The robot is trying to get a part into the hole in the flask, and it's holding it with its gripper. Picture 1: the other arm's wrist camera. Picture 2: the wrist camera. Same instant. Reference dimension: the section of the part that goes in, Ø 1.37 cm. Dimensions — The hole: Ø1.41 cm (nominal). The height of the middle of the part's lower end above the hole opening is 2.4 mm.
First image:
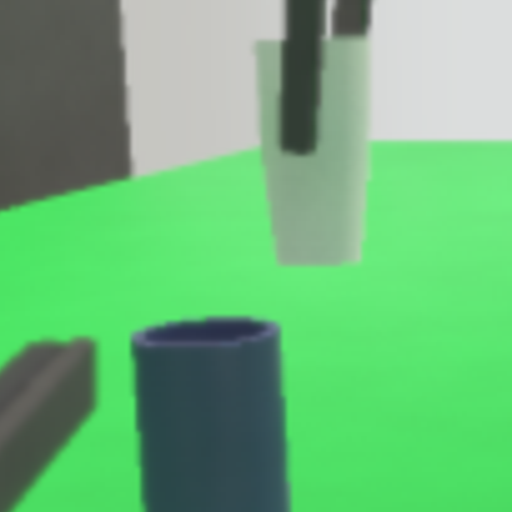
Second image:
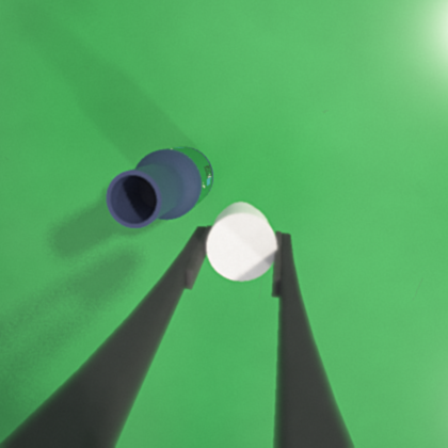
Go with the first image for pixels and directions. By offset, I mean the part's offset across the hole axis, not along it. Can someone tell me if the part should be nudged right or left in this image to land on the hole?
It should be nudged left.
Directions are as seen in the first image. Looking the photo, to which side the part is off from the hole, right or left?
Right
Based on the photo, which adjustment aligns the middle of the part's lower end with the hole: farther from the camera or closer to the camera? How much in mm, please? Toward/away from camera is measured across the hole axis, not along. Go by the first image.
Closer, 27.8 mm
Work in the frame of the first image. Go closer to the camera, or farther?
Closer.
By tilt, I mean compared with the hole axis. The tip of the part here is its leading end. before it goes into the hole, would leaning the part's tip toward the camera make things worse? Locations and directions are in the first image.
yes
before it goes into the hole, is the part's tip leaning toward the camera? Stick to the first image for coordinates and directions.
yes
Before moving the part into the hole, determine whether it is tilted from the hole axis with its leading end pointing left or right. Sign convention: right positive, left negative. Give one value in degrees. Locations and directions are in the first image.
-1.6
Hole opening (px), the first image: (205, 331)
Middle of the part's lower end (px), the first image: (318, 262)
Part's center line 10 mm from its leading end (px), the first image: (316, 183)
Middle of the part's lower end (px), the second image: (240, 221)
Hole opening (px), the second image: (133, 199)
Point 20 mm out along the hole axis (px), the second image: (107, 211)
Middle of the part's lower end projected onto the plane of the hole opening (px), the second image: (241, 220)
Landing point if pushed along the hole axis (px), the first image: (319, 281)
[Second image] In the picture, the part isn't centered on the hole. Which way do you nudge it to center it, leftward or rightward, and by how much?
Leftward, 30.6 mm
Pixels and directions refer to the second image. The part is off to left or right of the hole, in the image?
Right
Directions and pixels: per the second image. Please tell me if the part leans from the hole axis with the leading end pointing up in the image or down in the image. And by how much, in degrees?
Up, 0.2 degrees
